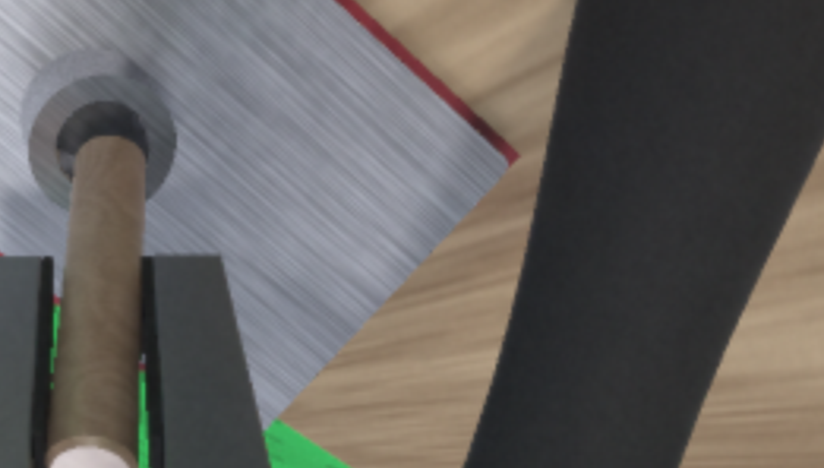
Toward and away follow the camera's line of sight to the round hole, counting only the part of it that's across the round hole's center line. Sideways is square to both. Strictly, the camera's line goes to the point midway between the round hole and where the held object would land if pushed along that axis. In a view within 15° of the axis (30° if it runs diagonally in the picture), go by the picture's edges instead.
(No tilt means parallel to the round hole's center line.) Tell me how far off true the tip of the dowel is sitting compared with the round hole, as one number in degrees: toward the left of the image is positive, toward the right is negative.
-17°
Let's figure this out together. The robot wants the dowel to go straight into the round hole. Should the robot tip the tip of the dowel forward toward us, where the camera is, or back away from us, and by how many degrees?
Back away from us, 12 degrees.
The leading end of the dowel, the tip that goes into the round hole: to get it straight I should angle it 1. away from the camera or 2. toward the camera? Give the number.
1
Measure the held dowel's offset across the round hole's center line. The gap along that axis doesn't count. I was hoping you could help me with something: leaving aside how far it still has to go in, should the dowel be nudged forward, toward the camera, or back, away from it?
forward
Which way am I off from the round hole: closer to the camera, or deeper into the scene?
Deeper into the scene.
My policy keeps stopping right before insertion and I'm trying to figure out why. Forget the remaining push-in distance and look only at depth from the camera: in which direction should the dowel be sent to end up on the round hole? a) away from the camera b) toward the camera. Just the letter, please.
b
